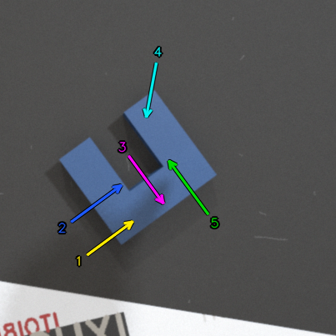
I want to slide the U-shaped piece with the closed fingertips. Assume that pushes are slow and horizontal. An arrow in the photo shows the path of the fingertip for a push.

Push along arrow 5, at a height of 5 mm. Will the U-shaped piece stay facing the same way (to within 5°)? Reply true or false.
false

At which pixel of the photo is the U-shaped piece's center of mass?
[140, 171]

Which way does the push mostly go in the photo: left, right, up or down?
up

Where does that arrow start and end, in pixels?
From [207, 213] to [169, 161]
